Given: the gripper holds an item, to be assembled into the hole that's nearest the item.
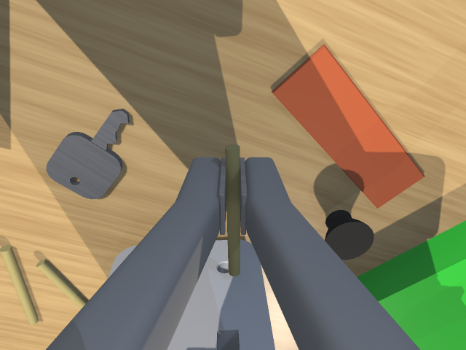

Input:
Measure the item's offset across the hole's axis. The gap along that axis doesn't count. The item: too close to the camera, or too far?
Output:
Too close
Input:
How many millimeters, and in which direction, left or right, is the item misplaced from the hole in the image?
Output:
3.6 mm, right
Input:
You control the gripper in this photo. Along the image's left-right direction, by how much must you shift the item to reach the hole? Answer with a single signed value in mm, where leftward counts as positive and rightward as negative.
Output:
+3.6 mm
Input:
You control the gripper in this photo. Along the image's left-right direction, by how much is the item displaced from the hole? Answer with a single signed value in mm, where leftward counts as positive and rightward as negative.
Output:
-3.6 mm
